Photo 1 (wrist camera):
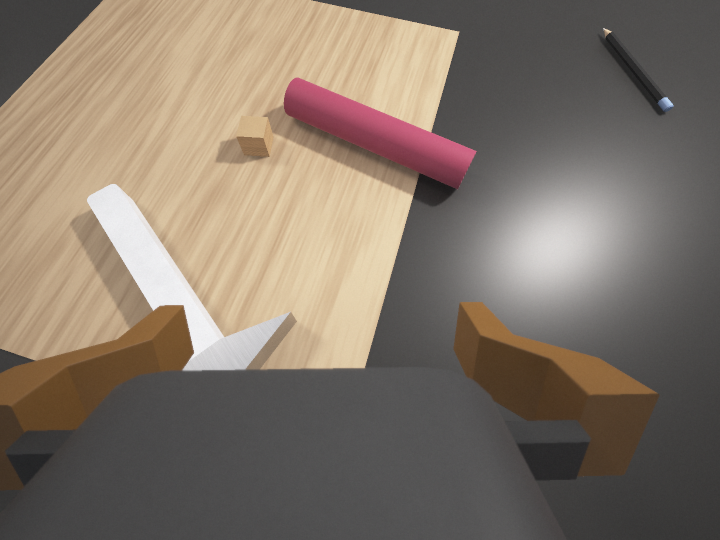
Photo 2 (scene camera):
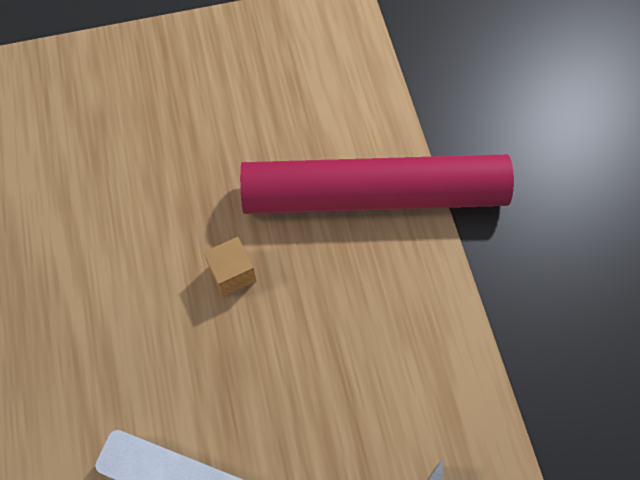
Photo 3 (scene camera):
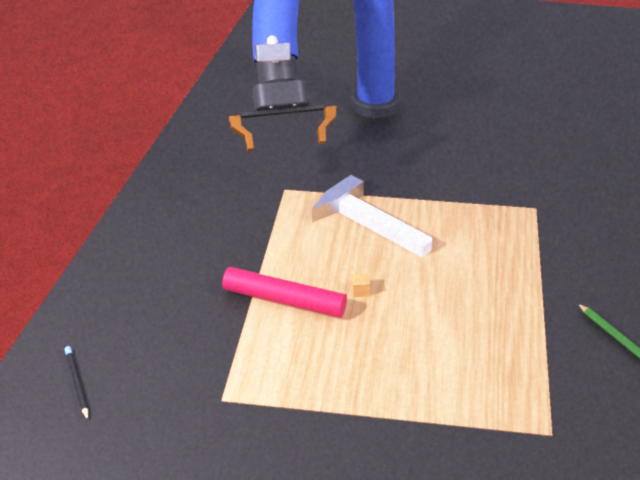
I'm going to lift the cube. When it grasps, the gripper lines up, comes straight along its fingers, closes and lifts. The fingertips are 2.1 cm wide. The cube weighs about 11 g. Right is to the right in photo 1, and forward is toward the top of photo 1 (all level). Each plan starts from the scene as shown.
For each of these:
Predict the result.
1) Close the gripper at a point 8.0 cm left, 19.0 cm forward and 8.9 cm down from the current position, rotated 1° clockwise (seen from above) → The fingers miss it, and close on air.
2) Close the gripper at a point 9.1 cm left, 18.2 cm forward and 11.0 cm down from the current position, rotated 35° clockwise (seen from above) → A finger catches its edge, and pushes it aside.
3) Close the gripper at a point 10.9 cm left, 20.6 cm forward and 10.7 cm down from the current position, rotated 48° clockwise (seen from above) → A finger catches its edge, and pushes it aside.
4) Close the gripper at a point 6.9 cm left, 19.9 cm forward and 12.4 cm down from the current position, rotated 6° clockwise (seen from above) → A finger hits the table on the way in.
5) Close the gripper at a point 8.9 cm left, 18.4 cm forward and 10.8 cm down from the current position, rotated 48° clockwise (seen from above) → It slips out as the fingers close.
